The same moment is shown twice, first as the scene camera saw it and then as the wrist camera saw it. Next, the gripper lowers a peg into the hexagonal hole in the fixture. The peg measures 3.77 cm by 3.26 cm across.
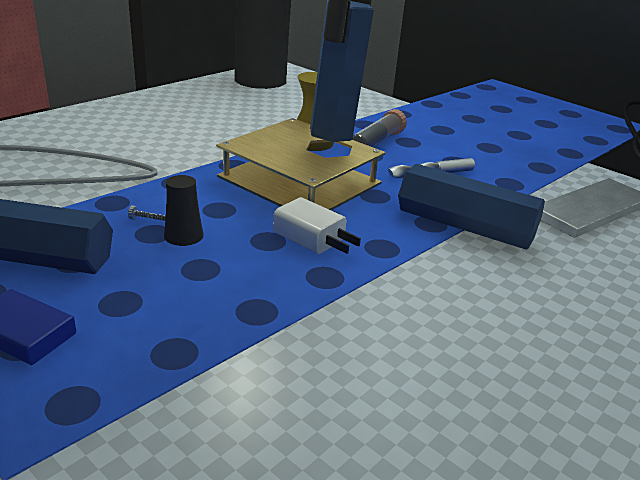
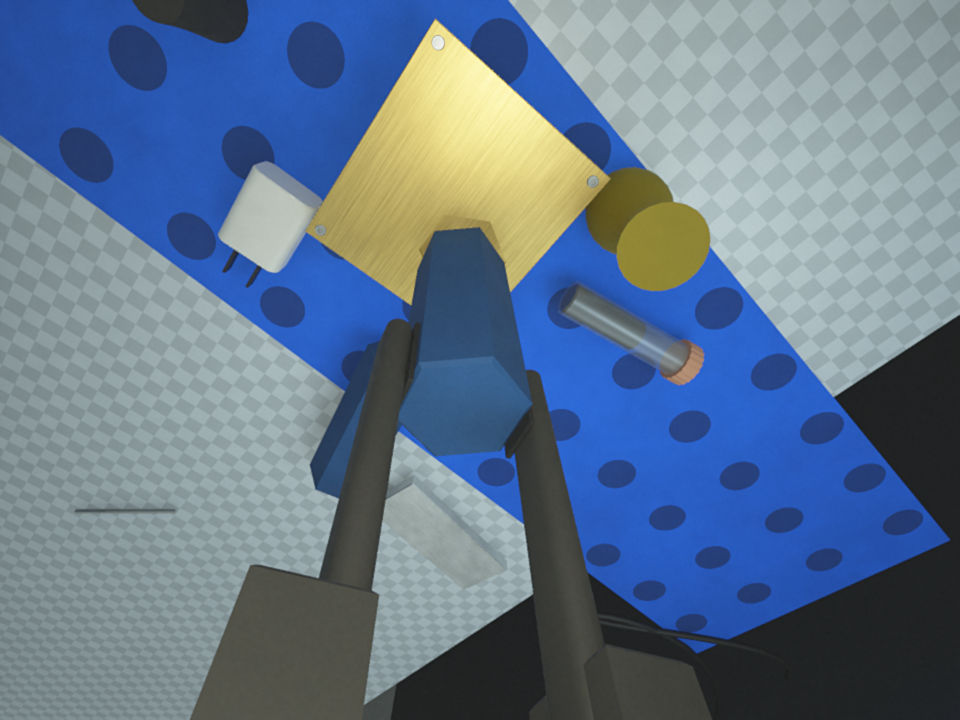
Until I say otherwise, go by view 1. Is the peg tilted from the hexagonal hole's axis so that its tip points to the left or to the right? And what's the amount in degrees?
Left, 4°

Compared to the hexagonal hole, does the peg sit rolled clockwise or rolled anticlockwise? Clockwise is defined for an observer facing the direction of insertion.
Anticlockwise

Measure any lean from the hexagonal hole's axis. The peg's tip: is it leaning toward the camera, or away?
toward
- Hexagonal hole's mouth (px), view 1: [329, 148]
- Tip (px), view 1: [330, 135]
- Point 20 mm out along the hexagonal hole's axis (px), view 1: [331, 124]
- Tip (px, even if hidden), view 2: [460, 264]
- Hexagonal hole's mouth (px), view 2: [462, 256]
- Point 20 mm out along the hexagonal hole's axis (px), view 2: [459, 271]
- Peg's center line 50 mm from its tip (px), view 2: [461, 321]
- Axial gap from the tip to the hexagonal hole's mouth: 11.2 mm
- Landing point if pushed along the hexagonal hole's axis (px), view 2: [462, 256]
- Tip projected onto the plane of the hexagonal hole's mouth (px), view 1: [329, 148]

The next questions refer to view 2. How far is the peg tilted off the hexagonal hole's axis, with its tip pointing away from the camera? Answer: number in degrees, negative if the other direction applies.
-3

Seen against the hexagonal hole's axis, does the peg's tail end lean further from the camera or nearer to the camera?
Further
